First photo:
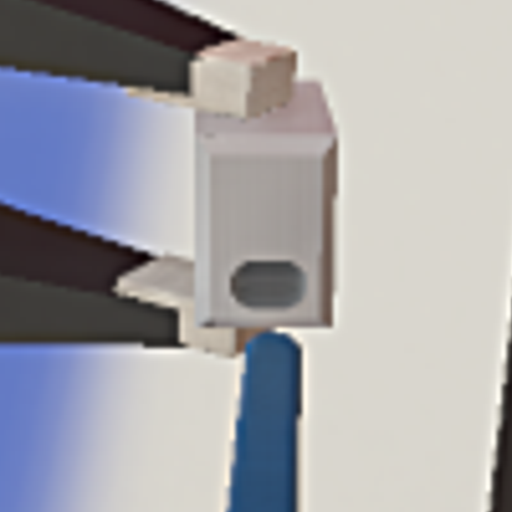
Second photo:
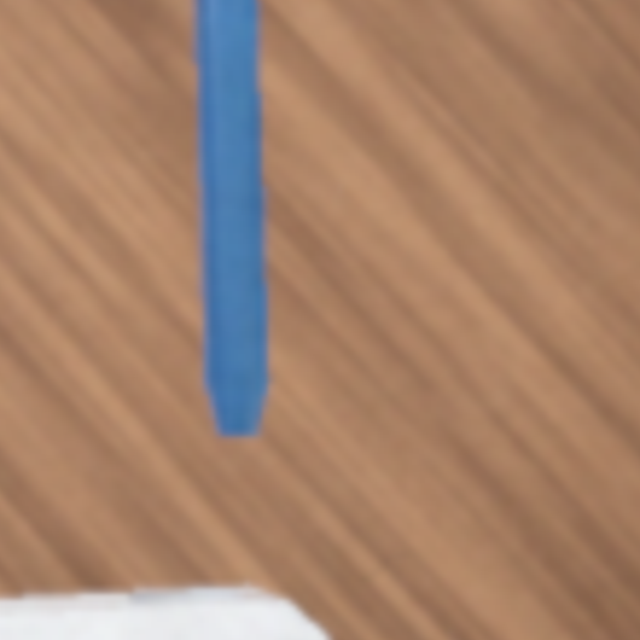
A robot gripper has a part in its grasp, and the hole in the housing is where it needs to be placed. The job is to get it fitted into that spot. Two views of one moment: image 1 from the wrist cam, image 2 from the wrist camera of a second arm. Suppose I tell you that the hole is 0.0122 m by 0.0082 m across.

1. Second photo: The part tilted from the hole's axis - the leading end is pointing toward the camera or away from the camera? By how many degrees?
away, 4 deg
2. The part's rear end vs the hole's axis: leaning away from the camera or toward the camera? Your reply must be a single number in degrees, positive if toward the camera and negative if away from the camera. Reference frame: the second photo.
+4
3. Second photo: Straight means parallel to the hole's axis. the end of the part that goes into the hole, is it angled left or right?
left
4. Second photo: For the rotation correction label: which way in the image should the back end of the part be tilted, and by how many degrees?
Left, 2°
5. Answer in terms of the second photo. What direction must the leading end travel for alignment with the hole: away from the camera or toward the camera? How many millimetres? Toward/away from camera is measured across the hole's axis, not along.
toward, 1 mm
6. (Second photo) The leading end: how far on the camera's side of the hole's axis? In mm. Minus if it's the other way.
-1
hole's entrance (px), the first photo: [269, 285]
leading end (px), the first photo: [274, 339]
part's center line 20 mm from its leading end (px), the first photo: [270, 398]
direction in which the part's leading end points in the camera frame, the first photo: [0.03, -0.30, 0.95]
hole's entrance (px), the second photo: [186, 596]
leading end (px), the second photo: [237, 435]
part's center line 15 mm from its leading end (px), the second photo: [232, 237]
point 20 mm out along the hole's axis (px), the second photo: [172, 323]
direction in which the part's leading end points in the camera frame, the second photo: [0.02, 0.99, -0.16]
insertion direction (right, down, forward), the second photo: [0.05, 0.97, -0.23]
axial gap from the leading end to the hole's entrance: 11 mm
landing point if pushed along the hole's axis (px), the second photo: [247, 592]
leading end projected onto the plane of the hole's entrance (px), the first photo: [271, 312]
